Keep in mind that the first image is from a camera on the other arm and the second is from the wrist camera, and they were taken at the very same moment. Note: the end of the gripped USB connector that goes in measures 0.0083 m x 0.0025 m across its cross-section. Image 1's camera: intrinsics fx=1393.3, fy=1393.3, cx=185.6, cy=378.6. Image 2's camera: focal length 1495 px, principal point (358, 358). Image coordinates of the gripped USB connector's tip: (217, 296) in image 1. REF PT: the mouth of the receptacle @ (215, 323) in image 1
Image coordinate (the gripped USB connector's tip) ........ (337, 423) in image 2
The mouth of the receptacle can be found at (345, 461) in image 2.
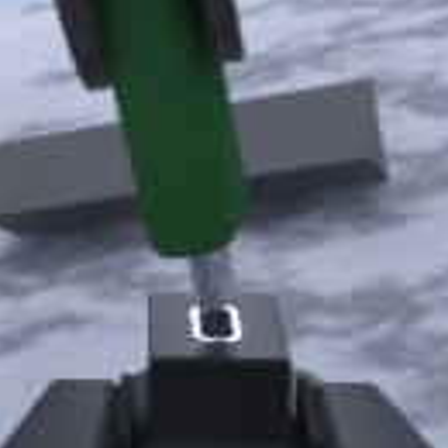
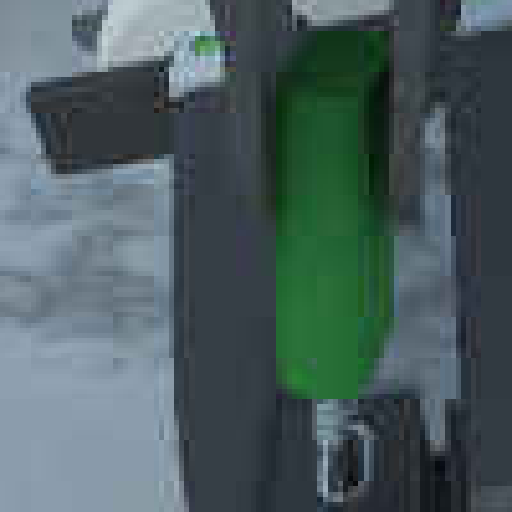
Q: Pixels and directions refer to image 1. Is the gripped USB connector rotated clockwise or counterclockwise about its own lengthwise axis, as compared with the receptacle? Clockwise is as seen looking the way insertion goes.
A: clockwise
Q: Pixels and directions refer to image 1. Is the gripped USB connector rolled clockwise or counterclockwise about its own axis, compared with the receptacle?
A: clockwise
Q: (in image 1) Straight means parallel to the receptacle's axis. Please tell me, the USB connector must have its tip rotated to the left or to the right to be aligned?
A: To the left.
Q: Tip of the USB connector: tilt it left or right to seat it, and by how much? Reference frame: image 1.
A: Left by 13°
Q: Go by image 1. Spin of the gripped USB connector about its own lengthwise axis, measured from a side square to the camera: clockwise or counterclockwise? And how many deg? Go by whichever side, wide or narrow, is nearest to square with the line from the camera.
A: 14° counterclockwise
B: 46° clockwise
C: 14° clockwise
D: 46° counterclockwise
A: C
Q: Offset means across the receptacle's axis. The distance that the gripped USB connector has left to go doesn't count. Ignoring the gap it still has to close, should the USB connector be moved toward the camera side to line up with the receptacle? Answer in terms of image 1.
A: No
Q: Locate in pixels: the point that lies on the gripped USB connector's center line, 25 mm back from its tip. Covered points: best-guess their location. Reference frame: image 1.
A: (160, 33)
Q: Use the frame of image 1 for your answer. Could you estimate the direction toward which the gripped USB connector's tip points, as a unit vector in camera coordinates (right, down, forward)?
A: [0.21, 0.88, 0.43]
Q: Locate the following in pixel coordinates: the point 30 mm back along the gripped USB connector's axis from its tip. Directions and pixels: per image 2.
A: (337, 104)
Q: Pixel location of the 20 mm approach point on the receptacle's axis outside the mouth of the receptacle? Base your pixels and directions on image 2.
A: (289, 276)
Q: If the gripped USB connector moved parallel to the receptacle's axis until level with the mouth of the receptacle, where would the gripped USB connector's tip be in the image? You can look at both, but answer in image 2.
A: (345, 450)
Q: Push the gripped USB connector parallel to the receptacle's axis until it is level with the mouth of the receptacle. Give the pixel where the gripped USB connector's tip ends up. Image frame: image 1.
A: (216, 328)
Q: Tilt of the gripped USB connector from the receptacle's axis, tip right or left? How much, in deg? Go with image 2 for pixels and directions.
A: left, 14°
